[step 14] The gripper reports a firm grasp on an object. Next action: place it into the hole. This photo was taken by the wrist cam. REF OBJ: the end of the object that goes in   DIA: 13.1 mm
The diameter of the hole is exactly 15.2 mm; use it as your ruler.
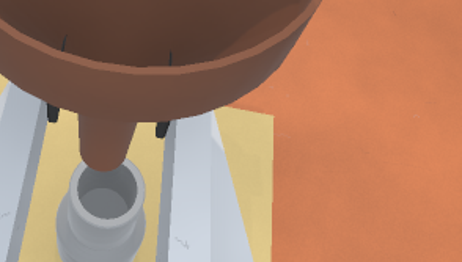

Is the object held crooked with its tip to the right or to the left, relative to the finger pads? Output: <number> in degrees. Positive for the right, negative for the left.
0
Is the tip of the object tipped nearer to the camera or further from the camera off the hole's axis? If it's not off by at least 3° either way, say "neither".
neither
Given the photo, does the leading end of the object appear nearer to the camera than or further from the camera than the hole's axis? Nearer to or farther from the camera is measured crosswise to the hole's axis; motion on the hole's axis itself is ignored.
Further
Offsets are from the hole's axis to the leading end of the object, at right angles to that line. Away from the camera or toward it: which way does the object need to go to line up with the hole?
toward
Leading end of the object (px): [103, 148]
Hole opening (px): [107, 188]
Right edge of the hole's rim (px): [137, 194]
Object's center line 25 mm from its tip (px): [110, 94]
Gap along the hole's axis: 22 mm
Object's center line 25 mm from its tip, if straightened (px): [110, 98]
